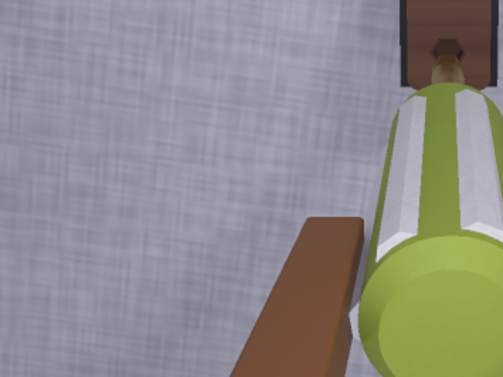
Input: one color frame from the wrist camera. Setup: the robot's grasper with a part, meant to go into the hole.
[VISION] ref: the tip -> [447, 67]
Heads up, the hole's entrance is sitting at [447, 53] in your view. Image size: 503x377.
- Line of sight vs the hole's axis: 15.7°
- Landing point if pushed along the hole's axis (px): [447, 54]
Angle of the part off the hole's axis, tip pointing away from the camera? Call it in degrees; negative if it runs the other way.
0.1
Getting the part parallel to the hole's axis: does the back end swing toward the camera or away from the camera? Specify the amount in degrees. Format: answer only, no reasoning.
Away, 0.1°
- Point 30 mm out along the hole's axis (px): [447, 85]
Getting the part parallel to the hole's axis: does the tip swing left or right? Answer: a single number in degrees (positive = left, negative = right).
-0.5
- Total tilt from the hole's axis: 0.5°
